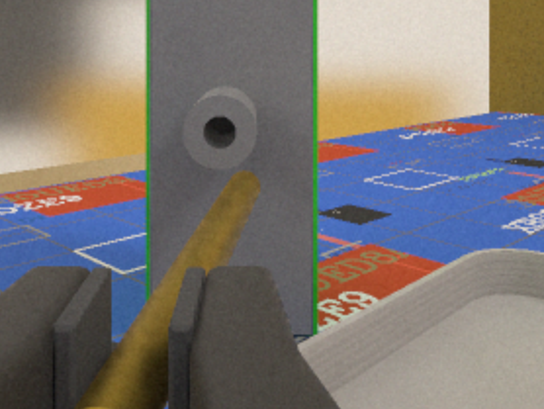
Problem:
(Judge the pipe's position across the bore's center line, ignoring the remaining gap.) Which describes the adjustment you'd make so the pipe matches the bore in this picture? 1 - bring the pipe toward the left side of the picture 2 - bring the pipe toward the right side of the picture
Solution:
1
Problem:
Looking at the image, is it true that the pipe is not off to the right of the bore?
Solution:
No
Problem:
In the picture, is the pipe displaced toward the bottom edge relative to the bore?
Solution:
Yes
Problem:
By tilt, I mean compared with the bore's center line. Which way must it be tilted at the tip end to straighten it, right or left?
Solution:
left
